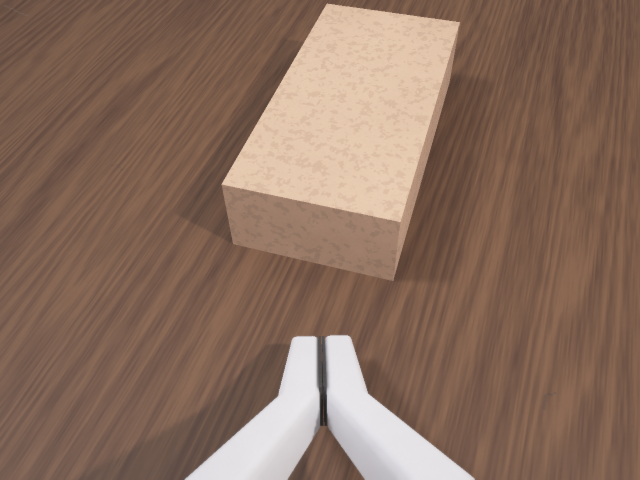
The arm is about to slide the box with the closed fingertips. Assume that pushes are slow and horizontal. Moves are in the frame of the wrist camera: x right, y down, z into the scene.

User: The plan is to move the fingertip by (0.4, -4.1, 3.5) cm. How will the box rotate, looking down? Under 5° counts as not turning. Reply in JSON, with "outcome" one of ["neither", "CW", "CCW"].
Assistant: {"outcome": "neither"}

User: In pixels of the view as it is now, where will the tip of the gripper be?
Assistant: (334, 202)
